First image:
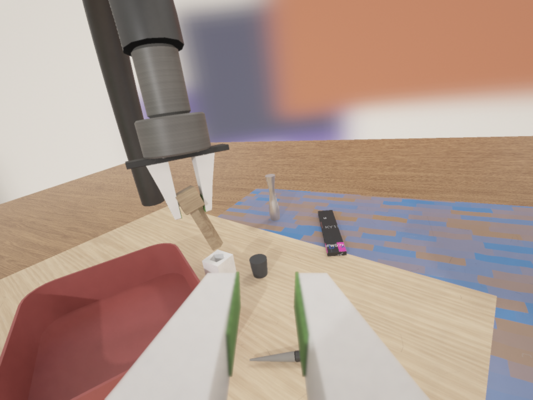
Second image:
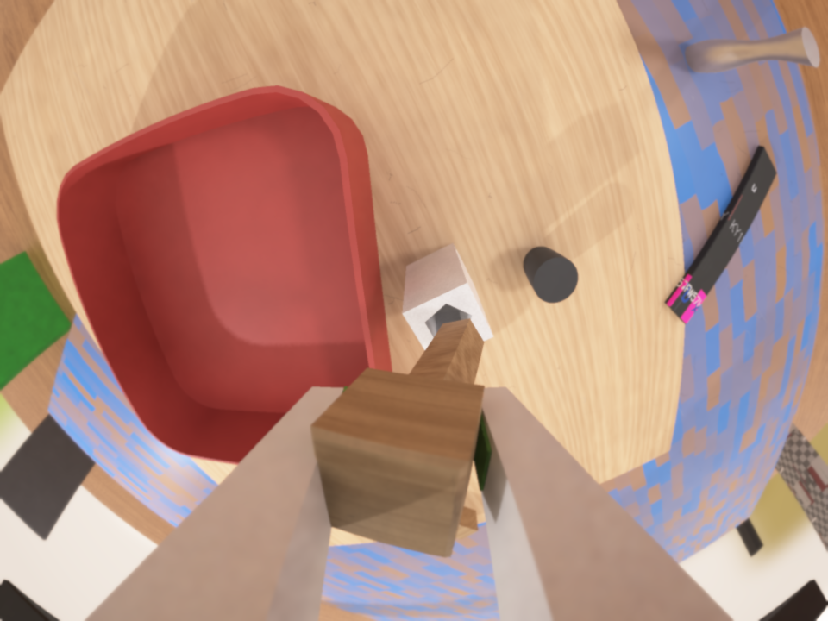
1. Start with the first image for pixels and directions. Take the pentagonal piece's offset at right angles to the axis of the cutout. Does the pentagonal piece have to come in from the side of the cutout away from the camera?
Yes
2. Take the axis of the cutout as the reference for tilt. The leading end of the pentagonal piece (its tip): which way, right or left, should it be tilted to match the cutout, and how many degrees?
Left, 17°
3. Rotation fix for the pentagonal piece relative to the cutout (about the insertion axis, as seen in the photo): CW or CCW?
CCW
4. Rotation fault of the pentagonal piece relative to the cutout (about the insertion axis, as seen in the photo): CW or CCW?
CW
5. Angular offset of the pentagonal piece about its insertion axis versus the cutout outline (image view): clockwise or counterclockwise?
clockwise
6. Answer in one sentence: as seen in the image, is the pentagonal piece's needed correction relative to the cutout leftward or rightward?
Its needed correction is leftward.
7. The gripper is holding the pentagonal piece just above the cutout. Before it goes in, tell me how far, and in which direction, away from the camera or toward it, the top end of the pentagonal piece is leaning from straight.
8 degrees, away from the camera
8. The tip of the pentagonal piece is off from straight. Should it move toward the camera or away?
away
